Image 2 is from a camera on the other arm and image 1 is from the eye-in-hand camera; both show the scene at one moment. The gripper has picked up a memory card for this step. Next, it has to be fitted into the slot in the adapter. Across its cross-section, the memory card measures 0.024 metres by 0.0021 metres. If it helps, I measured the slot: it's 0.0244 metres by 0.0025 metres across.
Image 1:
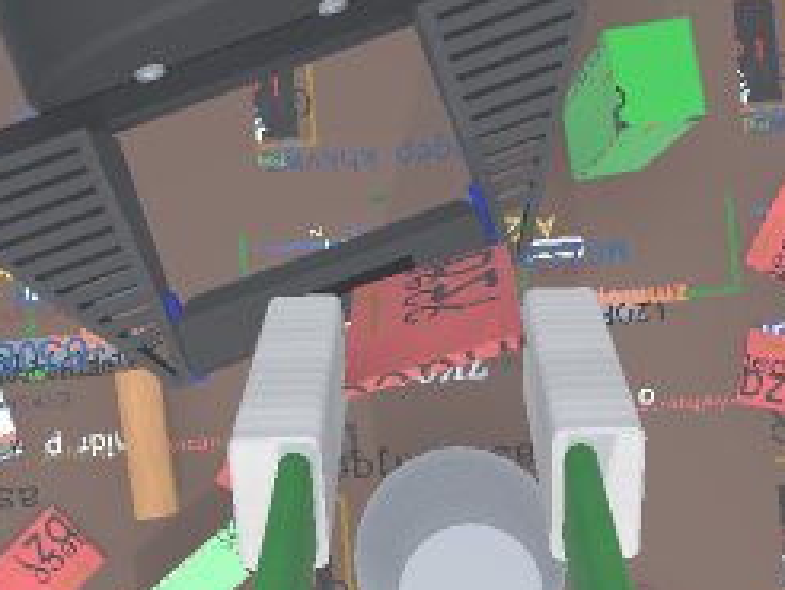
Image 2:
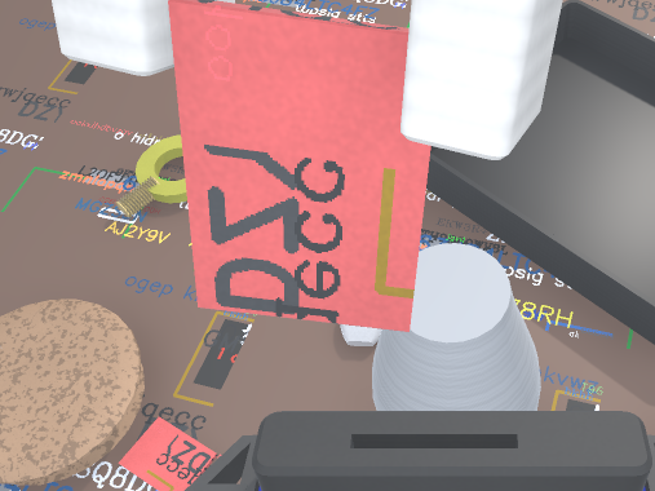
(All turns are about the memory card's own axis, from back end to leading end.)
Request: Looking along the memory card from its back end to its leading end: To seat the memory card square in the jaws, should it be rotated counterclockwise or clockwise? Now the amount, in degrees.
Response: 16° clockwise
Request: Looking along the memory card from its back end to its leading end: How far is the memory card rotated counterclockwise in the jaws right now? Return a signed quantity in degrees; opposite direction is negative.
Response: 16
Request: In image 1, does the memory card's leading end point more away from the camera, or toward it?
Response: Away
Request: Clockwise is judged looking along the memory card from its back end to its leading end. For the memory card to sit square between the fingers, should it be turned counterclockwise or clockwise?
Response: Clockwise
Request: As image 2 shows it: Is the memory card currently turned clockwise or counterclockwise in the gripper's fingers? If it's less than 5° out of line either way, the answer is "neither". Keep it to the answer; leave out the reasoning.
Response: Counterclockwise
